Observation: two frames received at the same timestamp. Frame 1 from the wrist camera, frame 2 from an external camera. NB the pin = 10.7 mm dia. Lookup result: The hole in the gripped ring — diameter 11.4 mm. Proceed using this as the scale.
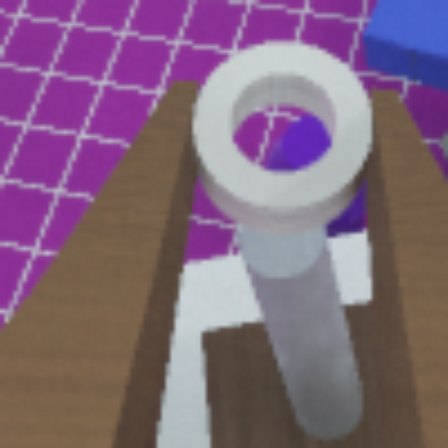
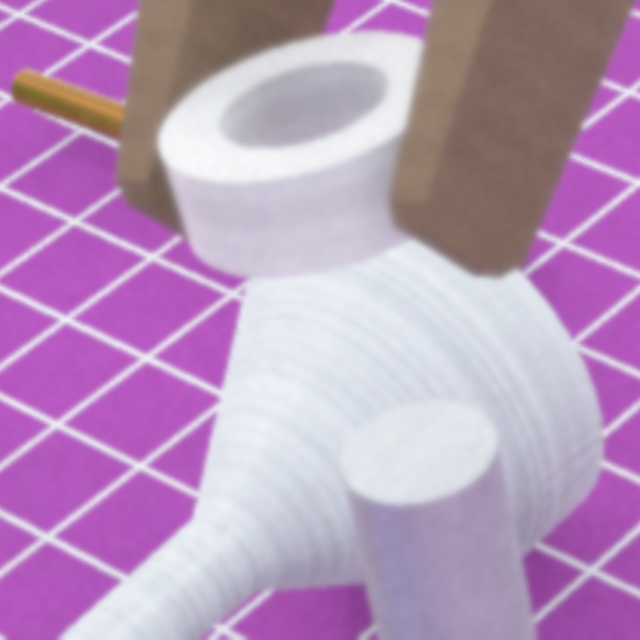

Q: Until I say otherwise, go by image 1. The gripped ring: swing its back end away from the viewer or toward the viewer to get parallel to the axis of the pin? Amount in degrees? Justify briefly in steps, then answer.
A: Leading end at (282, 151)
10 mm back along its center line: (283, 110)
If it were straight, that would be at (270, 105)
The difference has a component of 8.4 px toward the viewer
At about 8.4 px/mm, that's 8.4 / 8.4 = 1.0 mm
Its back end leans asin(1.0 / 10) = 6° that way, so its leading end points away from the viewer
Answer: Away, 6°
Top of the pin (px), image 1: (281, 235)
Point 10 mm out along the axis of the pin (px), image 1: (271, 197)
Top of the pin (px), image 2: (418, 451)
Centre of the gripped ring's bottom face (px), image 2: (333, 202)
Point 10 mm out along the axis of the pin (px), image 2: (394, 336)
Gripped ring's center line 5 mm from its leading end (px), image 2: (313, 136)
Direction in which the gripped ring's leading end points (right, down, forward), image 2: [0.19, 0.88, 0.43]
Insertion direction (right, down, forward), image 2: [0.09, 0.84, 0.54]
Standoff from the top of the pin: 20.7 mm
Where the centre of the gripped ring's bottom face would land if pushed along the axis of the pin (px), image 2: (385, 444)
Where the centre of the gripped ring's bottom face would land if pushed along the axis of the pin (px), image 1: (303, 234)

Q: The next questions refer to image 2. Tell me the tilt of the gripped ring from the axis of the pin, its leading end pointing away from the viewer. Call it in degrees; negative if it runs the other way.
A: -8

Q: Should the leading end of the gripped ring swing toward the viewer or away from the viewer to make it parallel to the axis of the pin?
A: Away

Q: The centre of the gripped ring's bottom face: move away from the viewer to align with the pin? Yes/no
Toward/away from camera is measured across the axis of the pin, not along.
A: No

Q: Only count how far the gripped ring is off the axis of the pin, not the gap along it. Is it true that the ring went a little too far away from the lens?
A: Yes
